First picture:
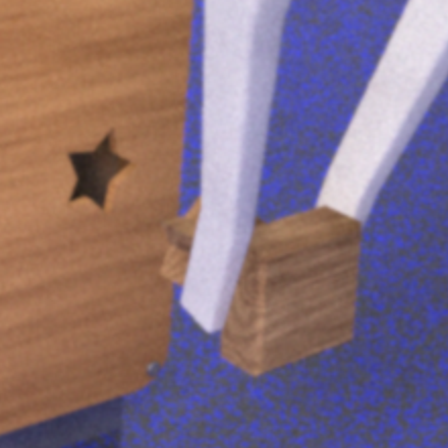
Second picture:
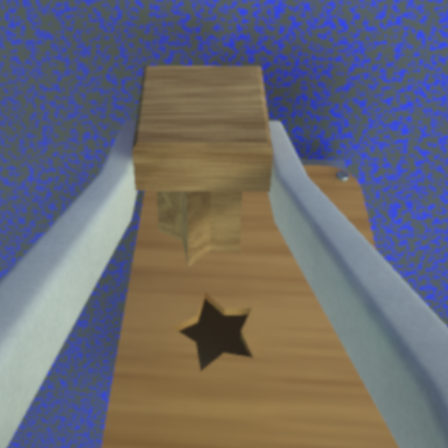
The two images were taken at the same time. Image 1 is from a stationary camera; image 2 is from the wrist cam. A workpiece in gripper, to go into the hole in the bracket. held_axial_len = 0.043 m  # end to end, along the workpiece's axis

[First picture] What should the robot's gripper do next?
Roll the workpiece 3 degrees clockwise, as seen from its back end. Shift the workpiece 0.3 cm up in the image and 0.6 cm closer to the camera. Then slide it straight in.
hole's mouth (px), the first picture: (99, 174)
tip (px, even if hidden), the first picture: (187, 235)
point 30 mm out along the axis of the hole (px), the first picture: (178, 216)
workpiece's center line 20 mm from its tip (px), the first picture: (243, 265)
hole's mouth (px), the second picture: (216, 329)
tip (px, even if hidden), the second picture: (202, 233)
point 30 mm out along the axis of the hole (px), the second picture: (215, 252)
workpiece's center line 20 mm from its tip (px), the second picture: (202, 176)
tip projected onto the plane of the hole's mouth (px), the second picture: (204, 310)
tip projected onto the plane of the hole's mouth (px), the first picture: (109, 193)
